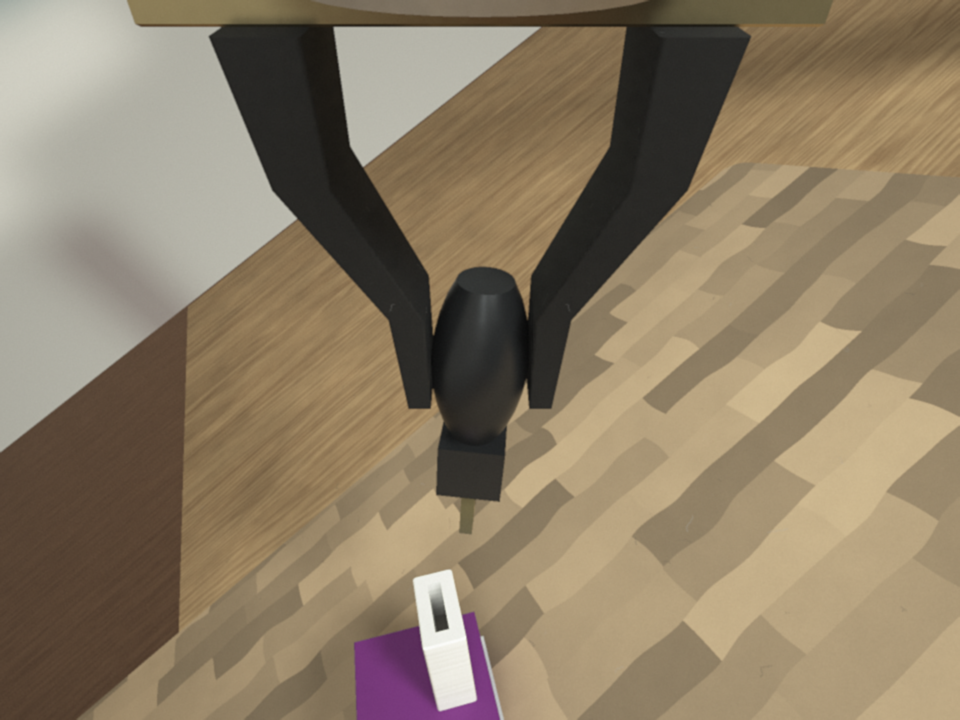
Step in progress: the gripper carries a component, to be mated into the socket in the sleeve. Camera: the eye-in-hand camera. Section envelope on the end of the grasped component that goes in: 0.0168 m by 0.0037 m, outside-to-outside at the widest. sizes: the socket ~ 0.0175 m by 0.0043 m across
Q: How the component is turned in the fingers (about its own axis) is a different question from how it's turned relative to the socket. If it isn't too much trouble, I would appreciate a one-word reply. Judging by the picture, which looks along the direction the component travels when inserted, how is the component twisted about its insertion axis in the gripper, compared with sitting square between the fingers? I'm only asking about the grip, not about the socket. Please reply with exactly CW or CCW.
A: CW
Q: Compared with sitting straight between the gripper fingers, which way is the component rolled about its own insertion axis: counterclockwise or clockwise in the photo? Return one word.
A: clockwise
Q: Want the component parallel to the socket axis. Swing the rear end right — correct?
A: no
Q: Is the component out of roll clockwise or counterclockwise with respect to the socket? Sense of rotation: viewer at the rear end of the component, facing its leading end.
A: clockwise
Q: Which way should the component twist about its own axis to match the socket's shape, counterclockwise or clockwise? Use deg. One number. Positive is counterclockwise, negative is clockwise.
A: 17
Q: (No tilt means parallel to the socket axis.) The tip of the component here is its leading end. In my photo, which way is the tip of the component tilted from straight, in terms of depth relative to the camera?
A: Away from the camera
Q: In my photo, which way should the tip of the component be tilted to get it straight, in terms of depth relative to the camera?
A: Toward the camera
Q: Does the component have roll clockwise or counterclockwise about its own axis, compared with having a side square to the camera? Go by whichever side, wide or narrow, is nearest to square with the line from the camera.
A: clockwise
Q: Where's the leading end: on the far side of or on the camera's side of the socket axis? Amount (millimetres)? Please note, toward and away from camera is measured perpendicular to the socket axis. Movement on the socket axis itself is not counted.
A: 7 mm to the far side
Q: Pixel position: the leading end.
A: [468, 512]
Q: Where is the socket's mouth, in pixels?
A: [437, 606]
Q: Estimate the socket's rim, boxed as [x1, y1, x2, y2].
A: [427, 581, 449, 632]
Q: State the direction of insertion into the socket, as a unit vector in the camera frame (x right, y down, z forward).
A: [0.09, 0.85, 0.52]
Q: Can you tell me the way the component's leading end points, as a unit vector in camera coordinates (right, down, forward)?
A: [-0.07, 0.84, 0.54]
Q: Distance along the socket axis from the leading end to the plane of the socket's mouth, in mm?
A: 31 mm
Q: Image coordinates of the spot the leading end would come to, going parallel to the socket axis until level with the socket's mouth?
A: [477, 579]
